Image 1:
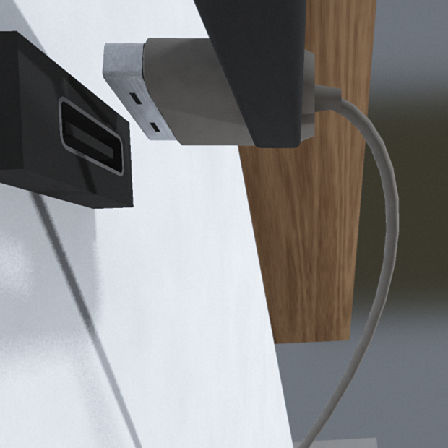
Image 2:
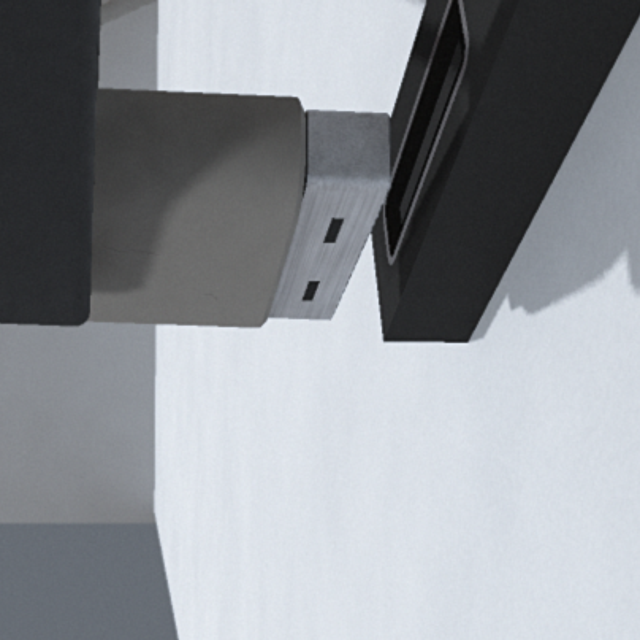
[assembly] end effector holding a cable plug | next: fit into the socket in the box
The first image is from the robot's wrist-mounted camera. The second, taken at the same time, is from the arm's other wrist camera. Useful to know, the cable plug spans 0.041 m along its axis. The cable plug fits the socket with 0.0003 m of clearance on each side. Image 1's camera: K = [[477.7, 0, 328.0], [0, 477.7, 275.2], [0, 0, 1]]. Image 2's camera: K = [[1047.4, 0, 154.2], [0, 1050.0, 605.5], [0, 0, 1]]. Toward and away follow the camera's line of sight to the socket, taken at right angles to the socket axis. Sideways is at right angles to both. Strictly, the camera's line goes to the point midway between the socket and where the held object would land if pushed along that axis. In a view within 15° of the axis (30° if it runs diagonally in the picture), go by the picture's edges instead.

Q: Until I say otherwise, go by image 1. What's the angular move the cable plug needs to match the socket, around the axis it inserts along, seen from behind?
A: 11 degrees counterclockwise

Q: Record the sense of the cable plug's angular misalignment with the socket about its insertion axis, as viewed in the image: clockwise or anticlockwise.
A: clockwise

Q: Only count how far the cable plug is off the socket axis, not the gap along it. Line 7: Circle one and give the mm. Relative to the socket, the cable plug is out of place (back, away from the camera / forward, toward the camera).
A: Back, away from the camera, 4.9 mm

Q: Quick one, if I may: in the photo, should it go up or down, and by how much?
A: Down, 9.0 mm

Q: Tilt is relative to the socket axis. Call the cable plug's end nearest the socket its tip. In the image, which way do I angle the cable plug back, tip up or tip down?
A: Tip down

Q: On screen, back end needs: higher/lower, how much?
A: Higher, 2°
